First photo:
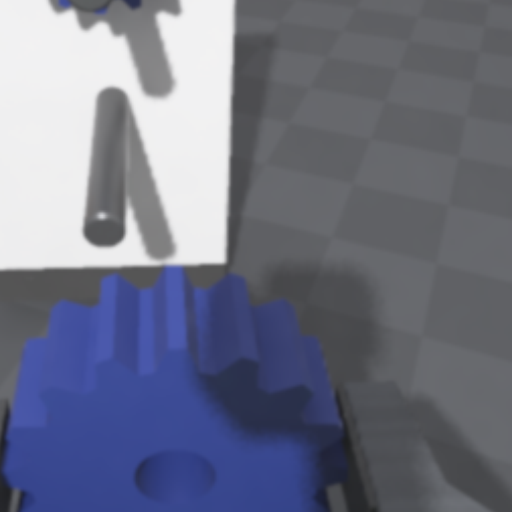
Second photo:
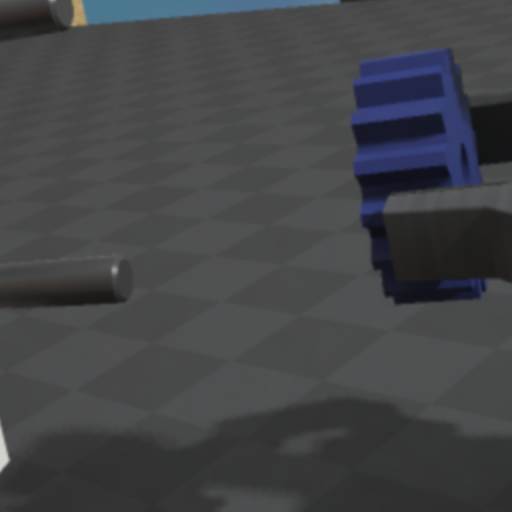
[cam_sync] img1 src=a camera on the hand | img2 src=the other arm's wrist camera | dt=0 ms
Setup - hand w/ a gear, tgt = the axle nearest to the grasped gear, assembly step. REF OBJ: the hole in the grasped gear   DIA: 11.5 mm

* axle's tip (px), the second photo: x=125, y=278
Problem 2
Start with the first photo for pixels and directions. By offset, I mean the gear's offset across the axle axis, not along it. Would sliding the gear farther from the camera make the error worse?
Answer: No
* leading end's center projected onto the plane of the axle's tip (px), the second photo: x=135, y=204
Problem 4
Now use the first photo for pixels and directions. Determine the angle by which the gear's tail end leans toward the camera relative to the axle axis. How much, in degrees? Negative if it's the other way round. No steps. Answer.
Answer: 1
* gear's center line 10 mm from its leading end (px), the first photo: x=173, y=440
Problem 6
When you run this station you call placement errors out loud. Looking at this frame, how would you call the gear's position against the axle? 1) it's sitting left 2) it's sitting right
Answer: 2
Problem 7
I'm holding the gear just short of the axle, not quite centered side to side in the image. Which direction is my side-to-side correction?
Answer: Leftward.
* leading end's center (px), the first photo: x=171, y=386
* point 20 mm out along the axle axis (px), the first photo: x=100, y=295
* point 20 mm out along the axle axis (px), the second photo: x=215, y=272
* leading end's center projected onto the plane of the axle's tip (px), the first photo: x=163, y=188
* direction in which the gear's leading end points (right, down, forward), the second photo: [-0.91, 0.13, 0.40]
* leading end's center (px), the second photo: x=382, y=181
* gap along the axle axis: 53.7 mm
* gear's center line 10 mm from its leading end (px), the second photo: x=433, y=175
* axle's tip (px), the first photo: x=104, y=233
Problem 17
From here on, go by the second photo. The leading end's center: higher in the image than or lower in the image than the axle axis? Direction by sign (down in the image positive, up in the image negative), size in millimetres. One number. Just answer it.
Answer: -15.5
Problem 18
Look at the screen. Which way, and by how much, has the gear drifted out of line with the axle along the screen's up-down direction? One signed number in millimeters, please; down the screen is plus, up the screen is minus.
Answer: -15.5 mm
